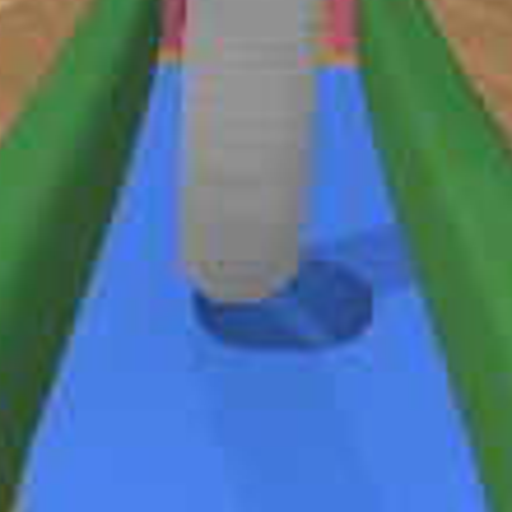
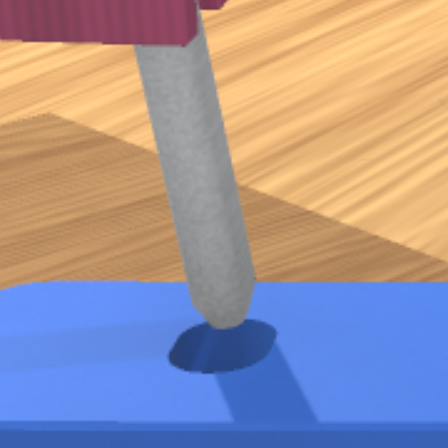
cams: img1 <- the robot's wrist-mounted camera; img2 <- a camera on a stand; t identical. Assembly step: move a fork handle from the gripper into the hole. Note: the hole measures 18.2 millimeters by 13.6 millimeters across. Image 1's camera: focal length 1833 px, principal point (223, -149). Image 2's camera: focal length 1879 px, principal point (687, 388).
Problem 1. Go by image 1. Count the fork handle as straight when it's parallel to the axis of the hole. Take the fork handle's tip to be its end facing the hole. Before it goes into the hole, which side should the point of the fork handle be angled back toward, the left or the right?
It should be angled back toward the right.

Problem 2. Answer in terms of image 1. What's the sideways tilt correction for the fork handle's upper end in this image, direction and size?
Left, 3°

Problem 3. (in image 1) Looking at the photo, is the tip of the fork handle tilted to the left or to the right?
To the left.

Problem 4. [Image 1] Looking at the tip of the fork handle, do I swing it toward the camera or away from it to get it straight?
Toward

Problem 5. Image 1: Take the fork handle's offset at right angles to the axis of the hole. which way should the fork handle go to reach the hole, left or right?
right

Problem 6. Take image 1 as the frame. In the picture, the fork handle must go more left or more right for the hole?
More right

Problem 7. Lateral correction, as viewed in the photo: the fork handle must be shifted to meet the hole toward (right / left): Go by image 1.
Right
